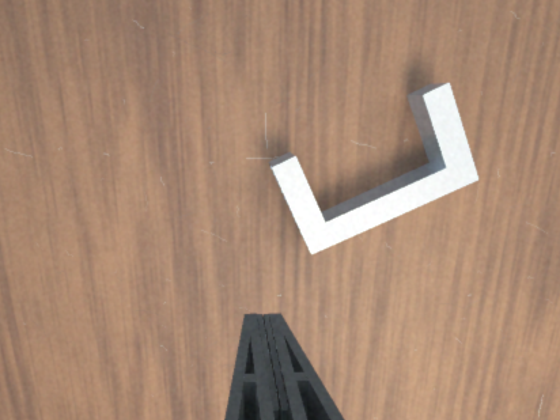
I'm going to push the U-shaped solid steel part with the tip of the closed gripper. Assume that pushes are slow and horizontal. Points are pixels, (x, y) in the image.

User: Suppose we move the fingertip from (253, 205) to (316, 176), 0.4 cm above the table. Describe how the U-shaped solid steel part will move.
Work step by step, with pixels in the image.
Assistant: In the image, it goes mostly right.
The center of mass is at (374, 183). Projected to the push's height, it's at (370, 181).
The push's line passes above the center of mass.
Pushing right, above the center of mass, turns it clockwise.
Answer: It slides, and turns clockwise by about 10° (seen from above).
